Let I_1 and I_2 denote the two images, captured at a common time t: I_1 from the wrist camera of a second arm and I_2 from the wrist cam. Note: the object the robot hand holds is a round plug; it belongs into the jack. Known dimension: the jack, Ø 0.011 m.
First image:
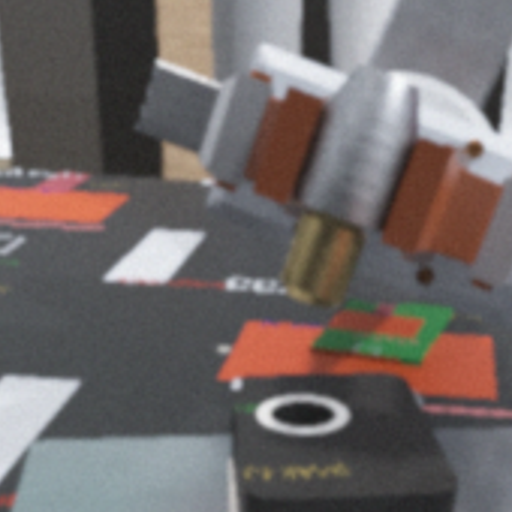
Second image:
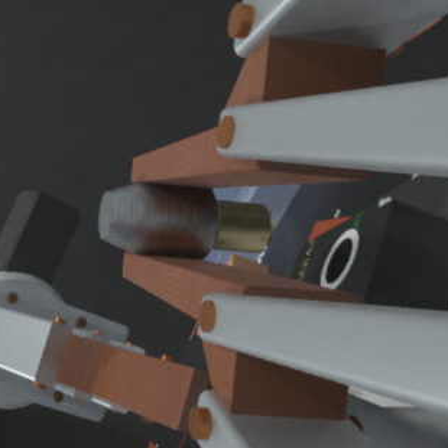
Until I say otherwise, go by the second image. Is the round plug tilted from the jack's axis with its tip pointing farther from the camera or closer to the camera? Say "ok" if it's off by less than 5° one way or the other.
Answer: farther
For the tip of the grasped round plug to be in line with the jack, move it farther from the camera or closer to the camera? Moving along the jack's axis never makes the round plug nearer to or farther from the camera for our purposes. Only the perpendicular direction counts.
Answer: farther
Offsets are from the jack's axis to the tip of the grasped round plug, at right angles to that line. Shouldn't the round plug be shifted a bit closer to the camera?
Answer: No
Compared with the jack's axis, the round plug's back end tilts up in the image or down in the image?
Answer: down
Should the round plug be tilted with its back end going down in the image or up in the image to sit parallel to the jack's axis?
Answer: up
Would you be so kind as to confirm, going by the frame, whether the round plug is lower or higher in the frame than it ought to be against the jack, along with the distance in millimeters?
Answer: Higher, 1 mm
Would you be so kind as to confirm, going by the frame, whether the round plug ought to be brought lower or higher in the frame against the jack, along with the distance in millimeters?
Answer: Lower, 1 mm
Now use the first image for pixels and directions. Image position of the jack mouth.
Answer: (303,414)
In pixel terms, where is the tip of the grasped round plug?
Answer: (308,300)
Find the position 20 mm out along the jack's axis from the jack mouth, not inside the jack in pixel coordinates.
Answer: (305,295)
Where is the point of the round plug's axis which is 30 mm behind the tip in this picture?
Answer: (375,113)
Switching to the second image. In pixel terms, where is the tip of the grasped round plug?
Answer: (265,229)
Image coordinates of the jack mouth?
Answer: (338,260)
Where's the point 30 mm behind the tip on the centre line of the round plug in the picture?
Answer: (130,217)
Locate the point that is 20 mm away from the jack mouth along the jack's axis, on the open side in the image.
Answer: (250,226)
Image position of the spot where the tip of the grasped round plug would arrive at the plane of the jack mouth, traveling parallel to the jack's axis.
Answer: (347,260)
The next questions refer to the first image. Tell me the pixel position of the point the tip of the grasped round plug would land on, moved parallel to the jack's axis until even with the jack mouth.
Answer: (305,403)
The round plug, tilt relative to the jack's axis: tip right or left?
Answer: left
